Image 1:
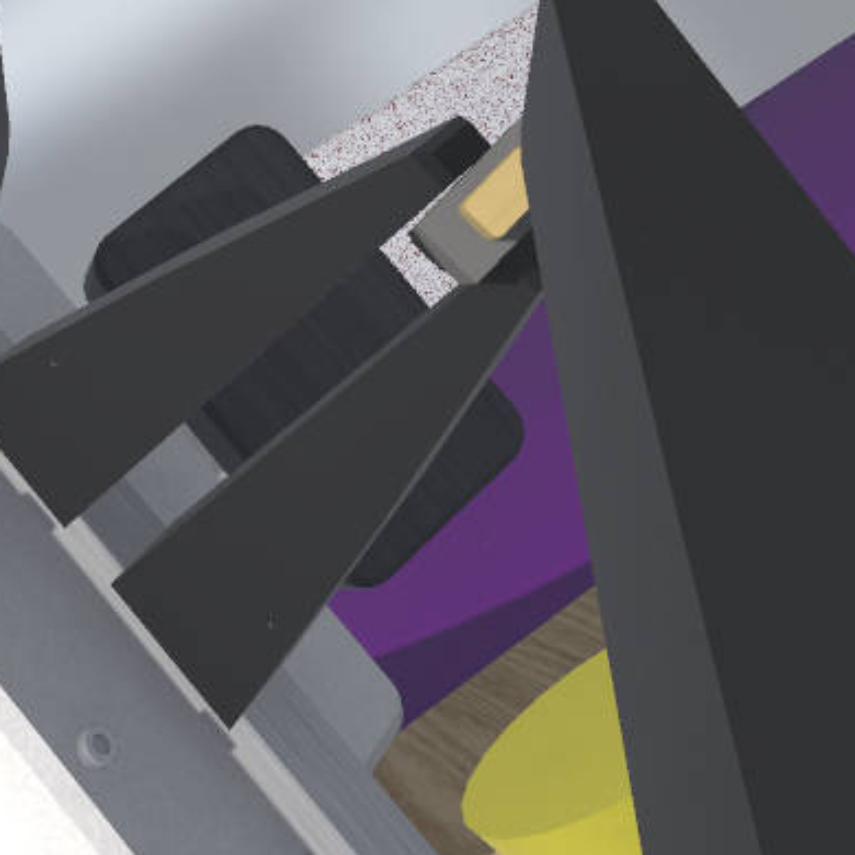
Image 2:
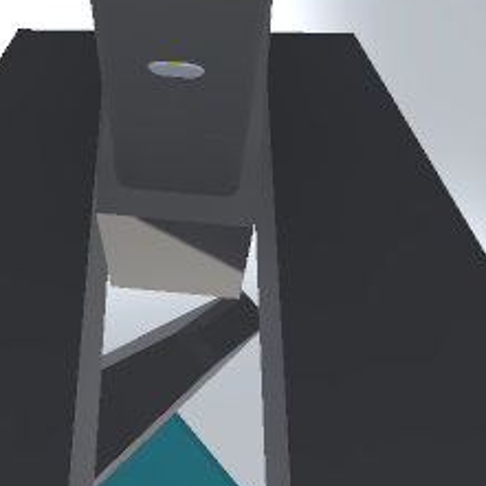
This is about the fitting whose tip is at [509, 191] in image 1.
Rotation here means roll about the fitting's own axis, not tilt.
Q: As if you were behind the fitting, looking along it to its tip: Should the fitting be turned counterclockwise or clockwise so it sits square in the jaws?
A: Counterclockwise
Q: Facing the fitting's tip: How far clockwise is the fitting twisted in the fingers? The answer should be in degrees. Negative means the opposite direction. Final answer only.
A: -4
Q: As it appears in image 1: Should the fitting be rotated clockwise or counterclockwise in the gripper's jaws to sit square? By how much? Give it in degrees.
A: 4 degrees clockwise
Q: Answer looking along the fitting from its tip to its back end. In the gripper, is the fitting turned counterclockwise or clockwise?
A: Counterclockwise
